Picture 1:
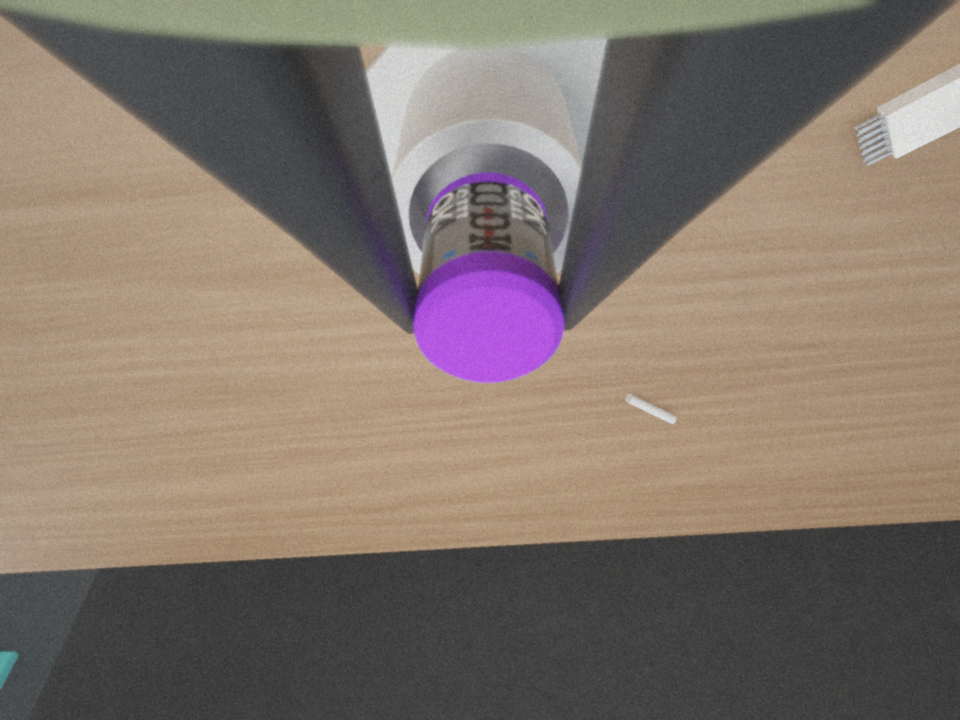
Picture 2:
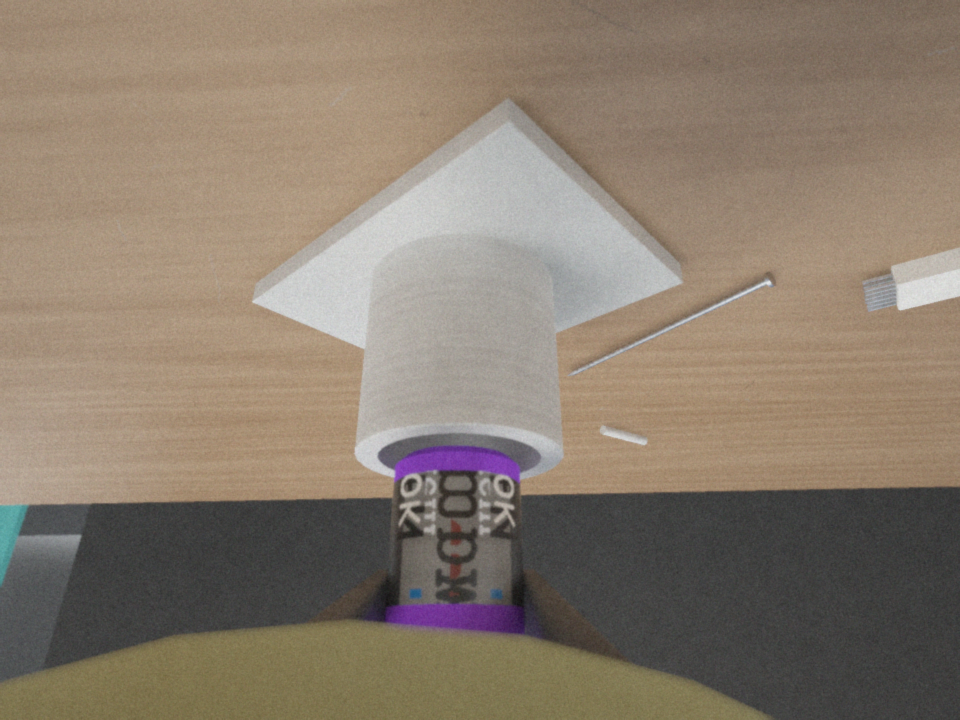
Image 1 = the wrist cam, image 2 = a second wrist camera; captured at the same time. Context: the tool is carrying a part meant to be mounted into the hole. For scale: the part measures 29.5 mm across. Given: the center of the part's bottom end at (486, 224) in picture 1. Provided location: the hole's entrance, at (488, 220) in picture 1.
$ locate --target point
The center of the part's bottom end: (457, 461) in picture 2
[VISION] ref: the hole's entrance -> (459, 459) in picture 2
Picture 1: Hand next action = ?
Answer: It's lined up and straight, so push it straight in.
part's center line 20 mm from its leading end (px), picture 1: (487, 274)
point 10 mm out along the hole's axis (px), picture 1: (489, 243)
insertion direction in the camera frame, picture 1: [0.00, -0.71, 0.70]
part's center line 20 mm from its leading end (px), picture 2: (456, 548)
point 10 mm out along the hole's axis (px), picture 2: (458, 502)
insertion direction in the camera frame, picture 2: [0.00, -0.90, 0.44]
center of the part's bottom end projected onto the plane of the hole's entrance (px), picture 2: (457, 461)
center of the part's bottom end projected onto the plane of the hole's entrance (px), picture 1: (486, 224)
